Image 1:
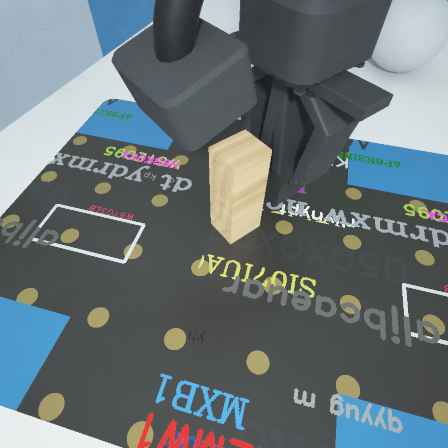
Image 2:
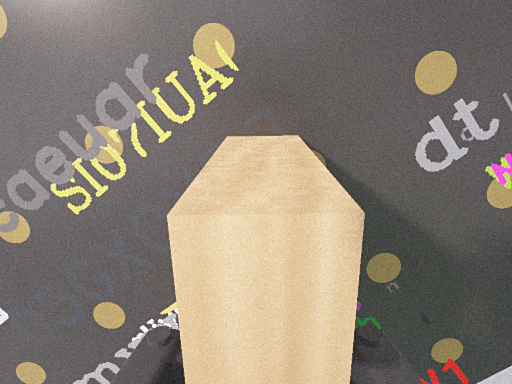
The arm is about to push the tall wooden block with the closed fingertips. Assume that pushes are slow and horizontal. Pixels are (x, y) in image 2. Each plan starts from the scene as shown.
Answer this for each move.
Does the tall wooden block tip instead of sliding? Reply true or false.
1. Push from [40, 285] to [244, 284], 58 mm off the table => true
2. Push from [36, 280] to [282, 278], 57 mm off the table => true
